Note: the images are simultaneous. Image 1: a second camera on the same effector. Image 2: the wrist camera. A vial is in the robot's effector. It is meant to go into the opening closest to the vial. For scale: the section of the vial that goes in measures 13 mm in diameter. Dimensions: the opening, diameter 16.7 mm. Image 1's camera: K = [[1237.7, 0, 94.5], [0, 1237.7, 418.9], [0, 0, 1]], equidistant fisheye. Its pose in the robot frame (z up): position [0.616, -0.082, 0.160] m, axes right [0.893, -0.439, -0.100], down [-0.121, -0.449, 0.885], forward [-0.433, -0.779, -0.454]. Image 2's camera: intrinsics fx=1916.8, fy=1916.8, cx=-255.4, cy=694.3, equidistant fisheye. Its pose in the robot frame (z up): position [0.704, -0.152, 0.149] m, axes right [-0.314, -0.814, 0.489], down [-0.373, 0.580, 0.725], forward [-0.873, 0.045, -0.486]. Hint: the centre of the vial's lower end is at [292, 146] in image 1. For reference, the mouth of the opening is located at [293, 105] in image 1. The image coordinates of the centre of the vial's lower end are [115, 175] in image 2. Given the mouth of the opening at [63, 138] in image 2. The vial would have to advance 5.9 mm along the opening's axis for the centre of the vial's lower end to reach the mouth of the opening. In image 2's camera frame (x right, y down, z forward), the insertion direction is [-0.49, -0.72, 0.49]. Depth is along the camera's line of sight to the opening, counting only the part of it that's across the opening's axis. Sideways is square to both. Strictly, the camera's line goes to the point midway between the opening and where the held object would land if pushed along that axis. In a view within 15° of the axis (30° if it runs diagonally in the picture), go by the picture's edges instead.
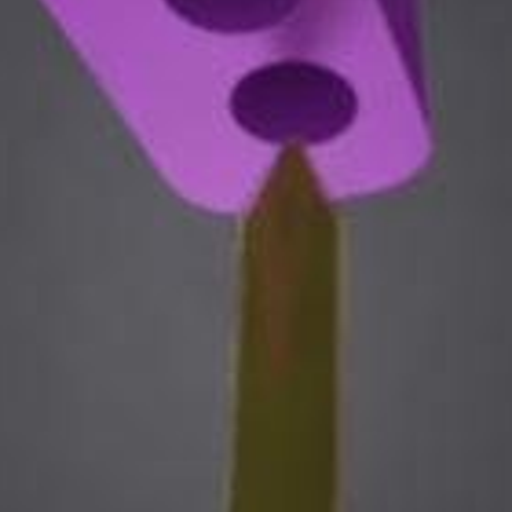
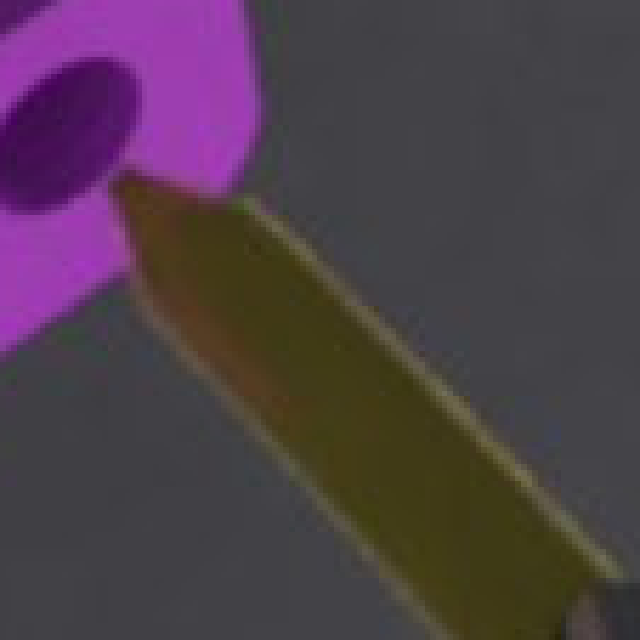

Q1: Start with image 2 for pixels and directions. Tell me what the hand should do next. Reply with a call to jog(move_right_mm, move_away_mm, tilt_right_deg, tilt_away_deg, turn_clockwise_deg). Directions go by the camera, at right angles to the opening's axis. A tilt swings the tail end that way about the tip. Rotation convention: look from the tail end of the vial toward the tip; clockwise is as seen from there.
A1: jog(-0.8, -0.9, 0, 0, 0)
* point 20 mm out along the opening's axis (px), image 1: [292, 231]
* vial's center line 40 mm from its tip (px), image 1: [286, 430]
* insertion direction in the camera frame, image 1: [0.10, -0.89, 0.45]
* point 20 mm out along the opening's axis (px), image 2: [209, 282]
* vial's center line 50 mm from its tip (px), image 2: [517, 595]
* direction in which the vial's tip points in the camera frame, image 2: [-0.49, -0.72, 0.49]
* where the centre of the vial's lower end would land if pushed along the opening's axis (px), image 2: [74, 135]
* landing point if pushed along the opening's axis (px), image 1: [292, 111]

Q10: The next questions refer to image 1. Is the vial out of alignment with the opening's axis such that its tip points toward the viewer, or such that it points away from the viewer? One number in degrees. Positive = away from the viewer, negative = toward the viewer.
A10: 0
